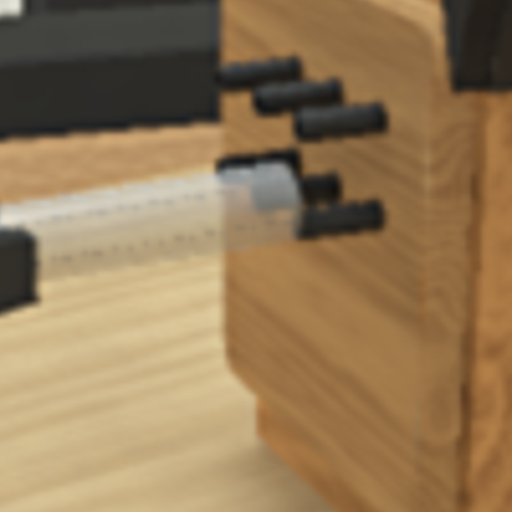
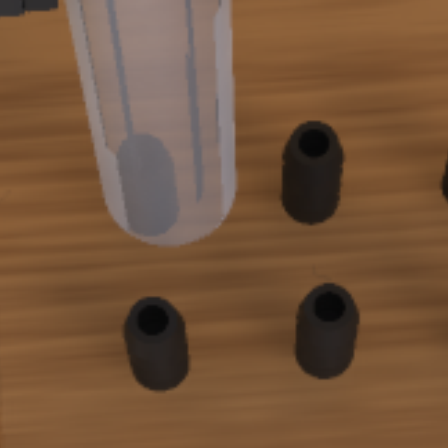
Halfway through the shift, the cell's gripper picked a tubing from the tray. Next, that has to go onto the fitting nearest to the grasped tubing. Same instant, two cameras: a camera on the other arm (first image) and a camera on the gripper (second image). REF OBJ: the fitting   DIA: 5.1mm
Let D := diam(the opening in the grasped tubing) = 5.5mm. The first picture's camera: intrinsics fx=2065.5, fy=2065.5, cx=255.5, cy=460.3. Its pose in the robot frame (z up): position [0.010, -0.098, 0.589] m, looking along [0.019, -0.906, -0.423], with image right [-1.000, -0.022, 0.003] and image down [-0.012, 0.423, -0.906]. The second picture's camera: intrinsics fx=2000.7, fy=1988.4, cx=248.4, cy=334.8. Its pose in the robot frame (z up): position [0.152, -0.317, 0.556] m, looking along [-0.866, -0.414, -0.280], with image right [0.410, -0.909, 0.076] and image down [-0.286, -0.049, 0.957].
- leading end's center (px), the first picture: [286, 201]
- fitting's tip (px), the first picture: [296, 226]
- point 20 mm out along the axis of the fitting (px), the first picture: [163, 244]
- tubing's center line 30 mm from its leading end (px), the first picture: [85, 234]
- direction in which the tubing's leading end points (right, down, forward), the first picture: [0.92, -0.19, 0.35]
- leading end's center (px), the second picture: [169, 185]
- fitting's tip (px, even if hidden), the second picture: [141, 155]
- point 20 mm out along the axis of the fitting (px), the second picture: [125, 54]
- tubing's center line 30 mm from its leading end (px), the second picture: [150, 16]
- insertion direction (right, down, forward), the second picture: [0.01, 0.28, 0.96]
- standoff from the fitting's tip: 1 mm
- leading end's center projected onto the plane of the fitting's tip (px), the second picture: [169, 187]
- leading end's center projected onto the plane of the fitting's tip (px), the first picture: [290, 201]

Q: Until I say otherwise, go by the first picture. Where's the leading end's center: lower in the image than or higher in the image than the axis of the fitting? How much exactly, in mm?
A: higher, 4 mm

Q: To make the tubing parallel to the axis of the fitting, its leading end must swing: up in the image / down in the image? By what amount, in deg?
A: down, 1 degree

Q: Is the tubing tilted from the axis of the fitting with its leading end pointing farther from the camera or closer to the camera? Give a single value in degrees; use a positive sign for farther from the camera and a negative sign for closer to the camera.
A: -1

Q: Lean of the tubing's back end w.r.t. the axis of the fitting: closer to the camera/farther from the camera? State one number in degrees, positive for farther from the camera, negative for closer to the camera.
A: 1

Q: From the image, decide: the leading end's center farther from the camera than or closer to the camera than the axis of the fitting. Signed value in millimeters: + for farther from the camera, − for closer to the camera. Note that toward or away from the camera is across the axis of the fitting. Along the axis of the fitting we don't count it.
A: 1

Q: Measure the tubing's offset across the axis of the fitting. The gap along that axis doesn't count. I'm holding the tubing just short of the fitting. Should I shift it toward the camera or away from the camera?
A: I should shift it toward the camera.
